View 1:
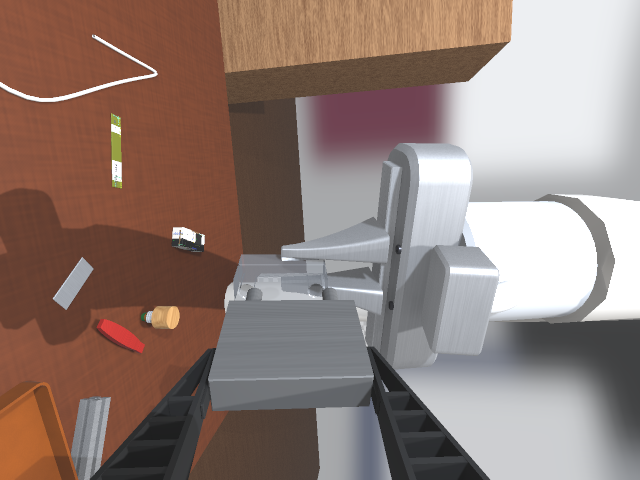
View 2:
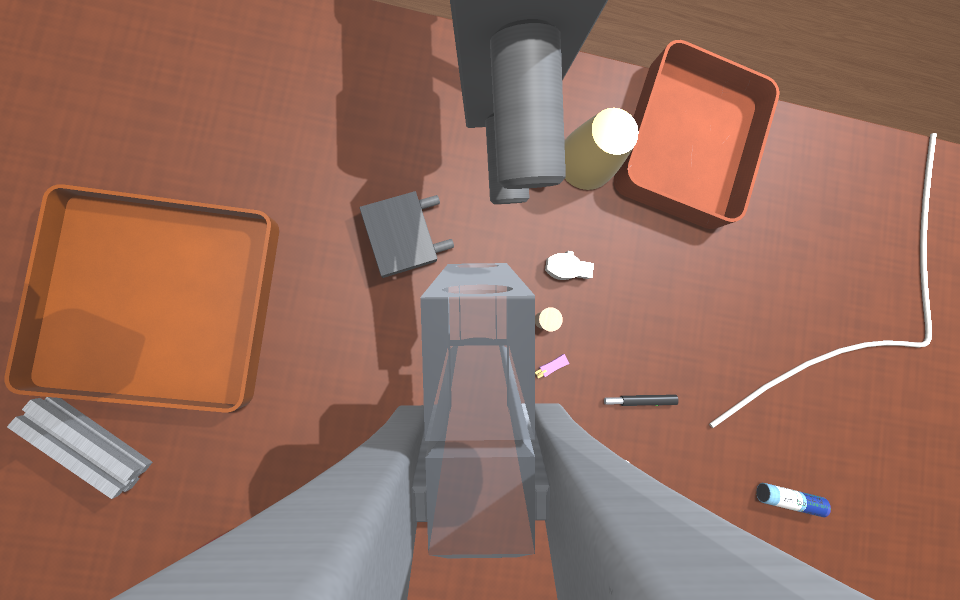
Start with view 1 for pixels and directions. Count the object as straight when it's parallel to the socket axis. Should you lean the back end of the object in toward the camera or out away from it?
toward

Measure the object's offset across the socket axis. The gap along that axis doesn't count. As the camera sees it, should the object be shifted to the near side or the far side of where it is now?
the far side

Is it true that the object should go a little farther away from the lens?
Yes

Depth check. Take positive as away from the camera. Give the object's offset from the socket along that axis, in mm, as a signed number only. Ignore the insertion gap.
-5.9

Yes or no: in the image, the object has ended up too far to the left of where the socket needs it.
No
